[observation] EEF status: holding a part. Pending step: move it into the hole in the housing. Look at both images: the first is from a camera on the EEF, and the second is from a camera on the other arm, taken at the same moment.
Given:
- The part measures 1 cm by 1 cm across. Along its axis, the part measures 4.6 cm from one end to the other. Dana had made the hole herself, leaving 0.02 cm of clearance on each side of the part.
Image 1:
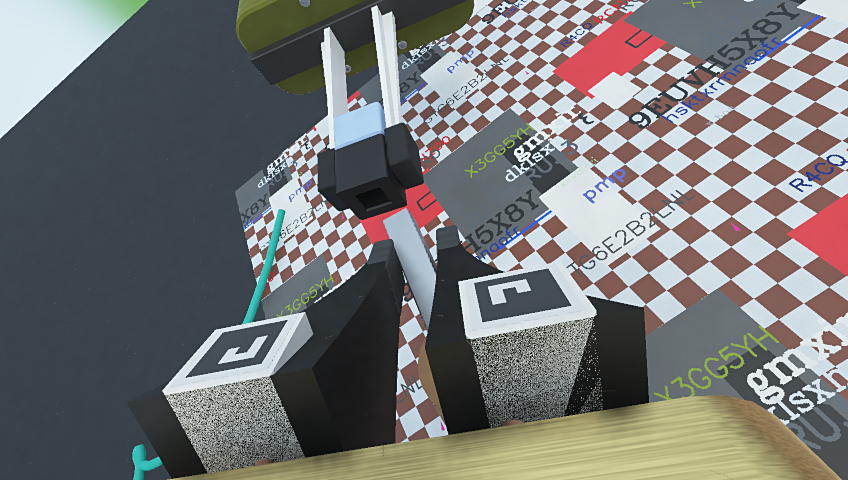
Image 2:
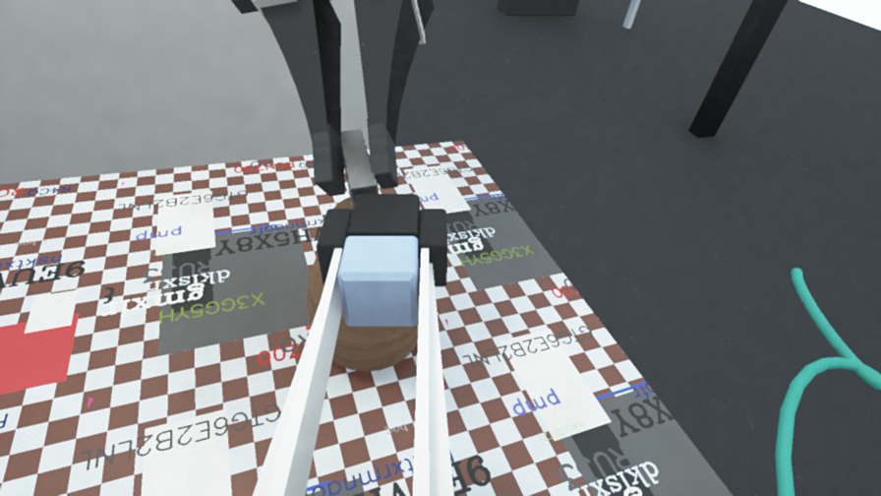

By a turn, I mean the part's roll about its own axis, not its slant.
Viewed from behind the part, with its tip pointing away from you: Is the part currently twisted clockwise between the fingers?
No
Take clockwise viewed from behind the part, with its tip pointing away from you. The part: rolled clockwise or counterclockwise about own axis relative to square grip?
Counterclockwise
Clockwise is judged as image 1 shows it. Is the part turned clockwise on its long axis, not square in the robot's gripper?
No
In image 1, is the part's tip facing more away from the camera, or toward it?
Away
